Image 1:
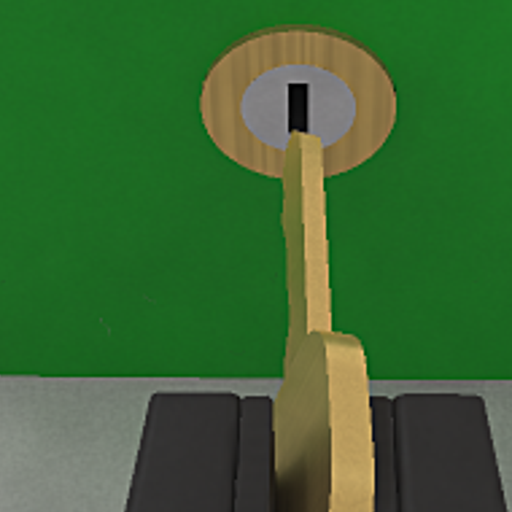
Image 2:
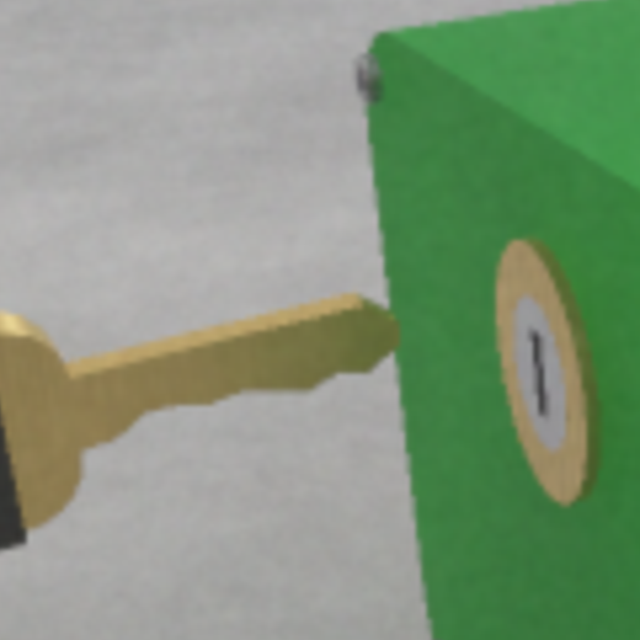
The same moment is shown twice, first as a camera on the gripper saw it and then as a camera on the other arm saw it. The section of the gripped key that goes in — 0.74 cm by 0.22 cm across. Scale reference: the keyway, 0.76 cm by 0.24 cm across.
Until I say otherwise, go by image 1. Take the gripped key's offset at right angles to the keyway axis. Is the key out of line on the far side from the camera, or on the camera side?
On the camera side, 6 mm.
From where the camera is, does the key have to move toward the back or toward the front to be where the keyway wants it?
back
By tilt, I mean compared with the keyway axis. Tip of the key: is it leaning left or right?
Left.
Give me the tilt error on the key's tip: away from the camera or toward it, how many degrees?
Toward the camera, 3°
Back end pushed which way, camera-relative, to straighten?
Toward the camera.
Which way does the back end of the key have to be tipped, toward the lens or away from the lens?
Toward the lens
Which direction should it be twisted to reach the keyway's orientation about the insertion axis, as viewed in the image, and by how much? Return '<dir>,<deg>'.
counterclockwise,17
